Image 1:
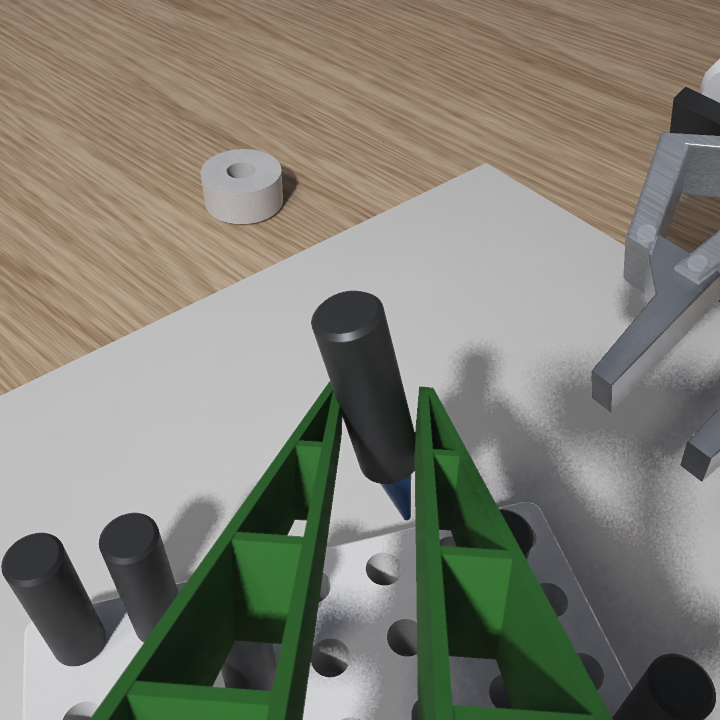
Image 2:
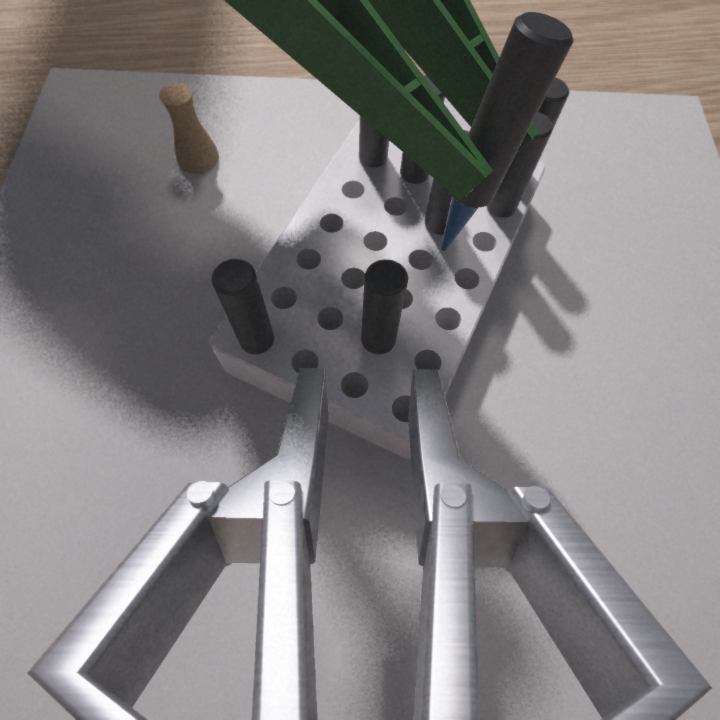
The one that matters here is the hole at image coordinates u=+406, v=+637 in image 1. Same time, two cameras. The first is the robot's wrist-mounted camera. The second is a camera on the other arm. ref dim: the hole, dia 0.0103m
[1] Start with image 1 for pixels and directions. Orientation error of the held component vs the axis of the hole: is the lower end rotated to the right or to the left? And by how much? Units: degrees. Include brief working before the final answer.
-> Lower end at [406, 517]
50 mm back along its center line: [364, 374]
If it were straight, that would be at [423, 375]
The difference has a component of 58.8 px to the left
At about 5.18 px/mm, that's 58.8 / 5.18 = 11.4 mm
Its rear end leans asin(11.4 / 50) = 13° that way, so its lower end points to the right
Answer: 13° right
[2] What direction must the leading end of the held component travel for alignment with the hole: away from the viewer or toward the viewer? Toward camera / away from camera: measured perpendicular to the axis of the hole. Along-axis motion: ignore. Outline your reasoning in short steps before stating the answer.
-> Image 1: lower end at [406, 517], hole at [406, 637]
Image 2: lower end at [443, 249], hole at [400, 298]
Let g be the gap along the axis, d the offset away from image 1's camera, and s the offset to the right in image 1
s ≈ -3.8 mm
In image 1 it looks 26.8 mm out along the axis: 0.41 g + 0.91 d + 0.02 s = 26.8
In image 2 it looks 18.0 mm out along the axis: 0.52 g - 0.55 d - 0.66 s = 18.0
Solving: g = 41.3 mm, d = 10.9 mm
Answer: toward
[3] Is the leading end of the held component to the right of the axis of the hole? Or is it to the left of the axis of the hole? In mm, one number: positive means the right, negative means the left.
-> -3.8
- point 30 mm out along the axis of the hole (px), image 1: [414, 583]
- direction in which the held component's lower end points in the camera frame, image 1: [0.21, 0.69, 0.69]
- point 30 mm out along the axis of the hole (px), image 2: [408, 253]
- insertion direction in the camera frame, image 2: [-0.02, 0.40, 0.92]
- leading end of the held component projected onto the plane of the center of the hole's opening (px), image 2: [425, 311]
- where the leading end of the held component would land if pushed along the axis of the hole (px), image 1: [397, 597]
